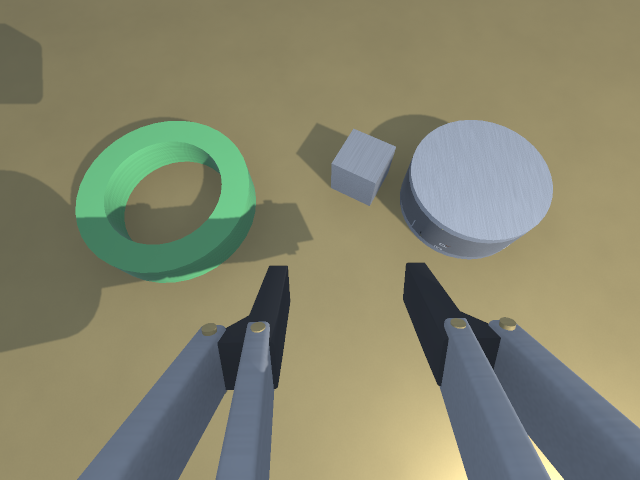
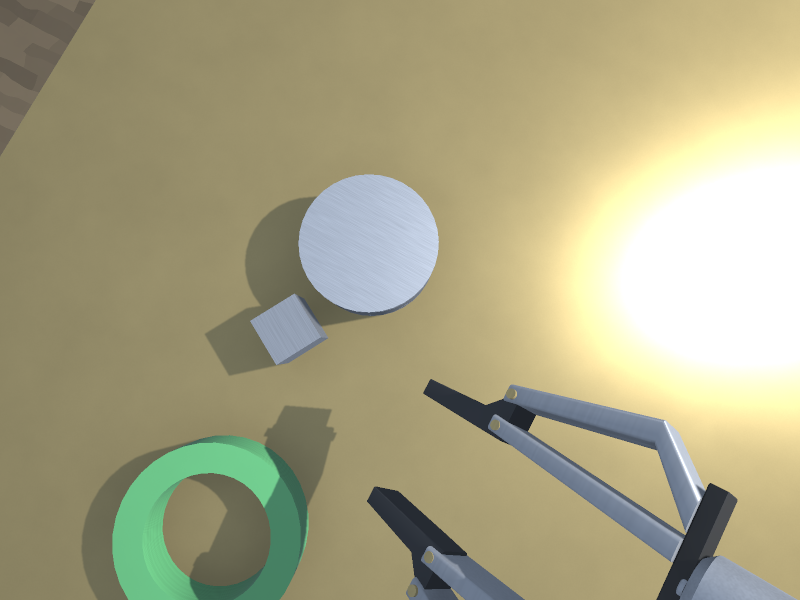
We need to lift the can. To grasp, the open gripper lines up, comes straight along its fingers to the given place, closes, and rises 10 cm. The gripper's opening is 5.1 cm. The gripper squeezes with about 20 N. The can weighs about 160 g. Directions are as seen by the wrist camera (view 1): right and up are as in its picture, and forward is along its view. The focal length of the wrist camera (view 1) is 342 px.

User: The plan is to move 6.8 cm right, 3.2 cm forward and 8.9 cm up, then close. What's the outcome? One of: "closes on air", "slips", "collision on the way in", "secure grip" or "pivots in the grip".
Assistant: closes on air

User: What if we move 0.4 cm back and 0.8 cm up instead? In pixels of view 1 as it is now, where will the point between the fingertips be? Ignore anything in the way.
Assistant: (347, 266)

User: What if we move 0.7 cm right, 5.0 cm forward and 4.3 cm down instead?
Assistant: (352, 345)

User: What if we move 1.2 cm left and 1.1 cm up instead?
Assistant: (319, 258)

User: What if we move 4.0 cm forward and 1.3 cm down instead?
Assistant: (341, 297)

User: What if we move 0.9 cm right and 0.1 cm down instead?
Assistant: (366, 286)

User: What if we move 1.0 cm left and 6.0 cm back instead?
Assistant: (326, 311)

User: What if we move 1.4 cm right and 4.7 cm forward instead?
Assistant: (365, 272)
